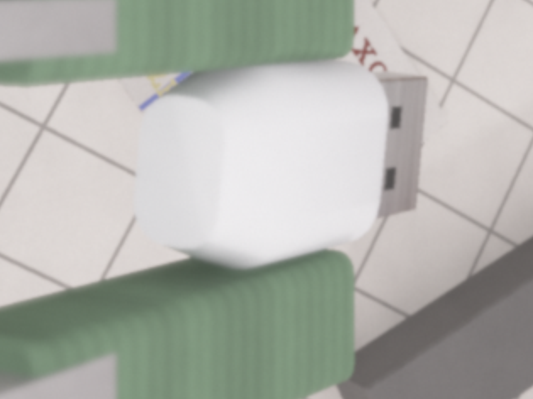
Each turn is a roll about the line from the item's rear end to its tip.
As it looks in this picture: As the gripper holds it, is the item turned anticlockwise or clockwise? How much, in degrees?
5° clockwise
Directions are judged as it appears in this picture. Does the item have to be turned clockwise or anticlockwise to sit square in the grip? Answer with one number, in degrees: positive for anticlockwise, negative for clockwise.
+5
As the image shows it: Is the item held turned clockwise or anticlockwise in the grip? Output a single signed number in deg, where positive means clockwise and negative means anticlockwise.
+5
